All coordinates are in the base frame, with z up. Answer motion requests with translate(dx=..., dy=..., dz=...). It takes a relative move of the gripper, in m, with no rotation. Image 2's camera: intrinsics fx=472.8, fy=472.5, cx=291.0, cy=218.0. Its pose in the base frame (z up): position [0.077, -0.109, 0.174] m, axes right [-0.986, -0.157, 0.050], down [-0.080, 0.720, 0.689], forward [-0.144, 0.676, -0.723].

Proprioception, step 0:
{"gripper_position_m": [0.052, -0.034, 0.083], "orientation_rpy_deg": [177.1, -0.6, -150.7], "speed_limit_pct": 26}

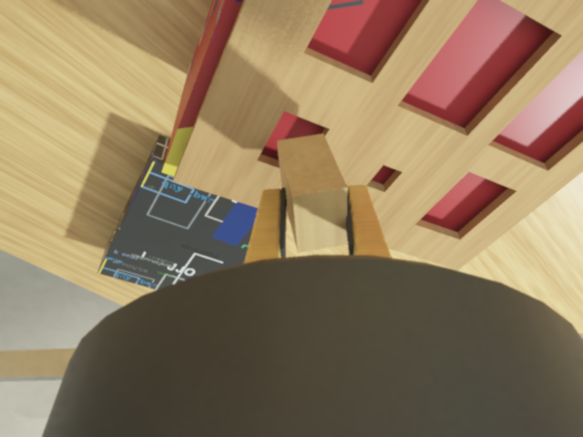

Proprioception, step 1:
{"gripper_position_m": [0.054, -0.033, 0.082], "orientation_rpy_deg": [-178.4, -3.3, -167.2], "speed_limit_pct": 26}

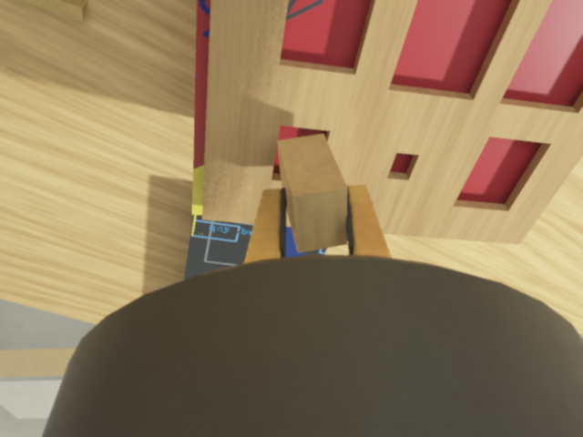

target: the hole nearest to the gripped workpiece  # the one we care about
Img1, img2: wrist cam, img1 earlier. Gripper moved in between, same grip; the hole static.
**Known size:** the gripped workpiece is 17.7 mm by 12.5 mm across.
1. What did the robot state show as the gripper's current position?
[0.054, -0.033, 0.082]
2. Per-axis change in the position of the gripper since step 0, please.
[0.002, 0.001, -0.001]
